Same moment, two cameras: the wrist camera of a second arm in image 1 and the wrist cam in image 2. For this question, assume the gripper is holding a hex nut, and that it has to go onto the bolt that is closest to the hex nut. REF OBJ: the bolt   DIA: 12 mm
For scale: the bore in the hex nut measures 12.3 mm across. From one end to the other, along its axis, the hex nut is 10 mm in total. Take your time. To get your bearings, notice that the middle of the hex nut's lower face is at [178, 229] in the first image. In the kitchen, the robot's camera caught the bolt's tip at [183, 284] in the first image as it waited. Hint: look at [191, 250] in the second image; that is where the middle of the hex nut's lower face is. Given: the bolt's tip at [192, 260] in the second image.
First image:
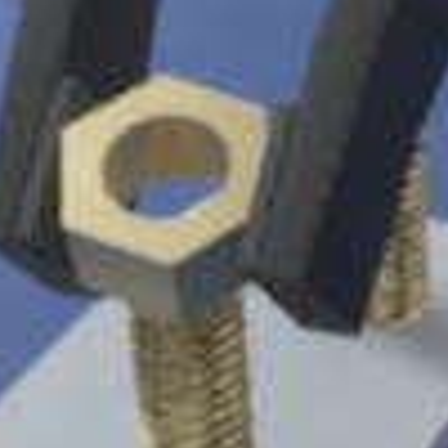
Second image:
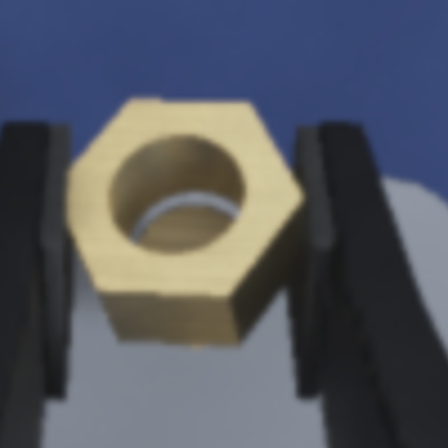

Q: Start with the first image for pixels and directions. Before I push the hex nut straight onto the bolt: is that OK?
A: Not yet. Swing the hex nut's top 4° to the right and 21° away from the viewer, pivoting on its bottom. Then guide it straight on.
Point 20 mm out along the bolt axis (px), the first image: [167, 108]
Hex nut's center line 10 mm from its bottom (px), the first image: [165, 167]
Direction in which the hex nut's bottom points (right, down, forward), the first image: [0.07, 0.64, 0.76]
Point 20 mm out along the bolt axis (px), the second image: [188, 228]
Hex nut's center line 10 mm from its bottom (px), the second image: [176, 194]
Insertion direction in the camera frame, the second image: [0.00, 0.31, 0.95]
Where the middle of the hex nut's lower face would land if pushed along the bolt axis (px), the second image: [192, 259]
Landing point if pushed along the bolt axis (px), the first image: [183, 285]
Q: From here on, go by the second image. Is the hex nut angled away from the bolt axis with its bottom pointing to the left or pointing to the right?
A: Right
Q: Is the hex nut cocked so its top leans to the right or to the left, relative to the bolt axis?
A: Left
